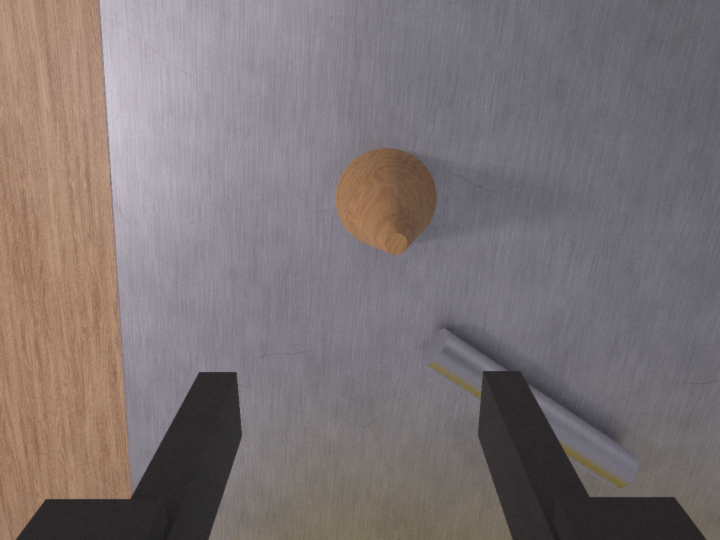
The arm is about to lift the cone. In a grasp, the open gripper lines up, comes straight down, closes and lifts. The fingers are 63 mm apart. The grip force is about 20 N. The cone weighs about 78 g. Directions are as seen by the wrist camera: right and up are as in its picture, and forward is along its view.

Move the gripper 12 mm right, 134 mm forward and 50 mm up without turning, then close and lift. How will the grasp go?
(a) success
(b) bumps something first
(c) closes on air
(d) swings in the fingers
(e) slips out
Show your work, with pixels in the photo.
Open fingertips: [321, 239] and [445, 239]
Their height above the table: 78 mm
Way in: clear.
The fingers overlap it by 23 mm from their tips.
Width at the pads: 21 mm
Once gripped, the pads press on it about 15° from head-on.
Weight: about 78 g
Center of mass: [388, 209], 2 mm horizontally from the middle of where it's gripped
The pads can hold that.
Answer: a
